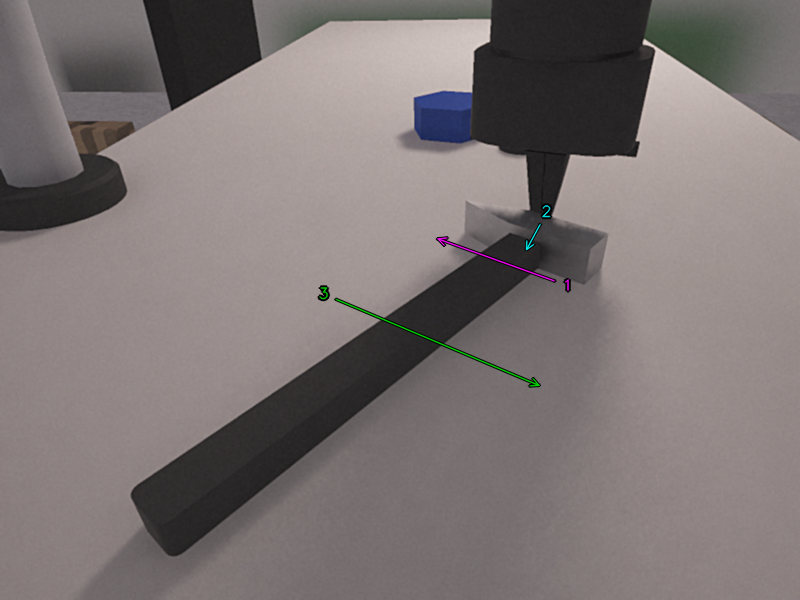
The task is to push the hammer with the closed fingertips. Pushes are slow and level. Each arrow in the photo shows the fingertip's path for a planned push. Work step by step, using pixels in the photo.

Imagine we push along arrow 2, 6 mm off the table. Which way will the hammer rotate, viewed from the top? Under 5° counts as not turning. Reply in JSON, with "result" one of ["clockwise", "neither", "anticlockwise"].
Center of mass: (521, 253)
Path: (540, 224) to (526, 249)
The line of the push goes through the center of mass.
That leaves almost no lever to turn it.
Answer: {"result": "neither"}
